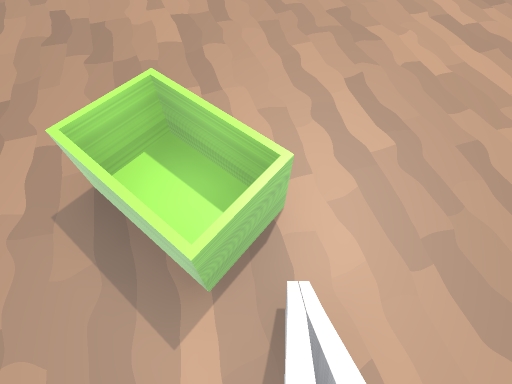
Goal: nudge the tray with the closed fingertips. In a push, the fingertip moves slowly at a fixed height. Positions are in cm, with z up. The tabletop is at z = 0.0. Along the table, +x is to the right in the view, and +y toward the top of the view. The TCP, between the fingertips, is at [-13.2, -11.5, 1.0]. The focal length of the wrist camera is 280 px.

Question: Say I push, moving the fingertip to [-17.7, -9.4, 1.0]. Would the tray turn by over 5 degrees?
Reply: Yes

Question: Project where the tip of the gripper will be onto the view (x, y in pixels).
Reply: [198, 253]

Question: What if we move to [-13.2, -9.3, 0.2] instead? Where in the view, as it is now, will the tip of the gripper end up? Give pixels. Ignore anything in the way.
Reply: [291, 259]

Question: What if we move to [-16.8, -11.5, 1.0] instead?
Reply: [214, 300]
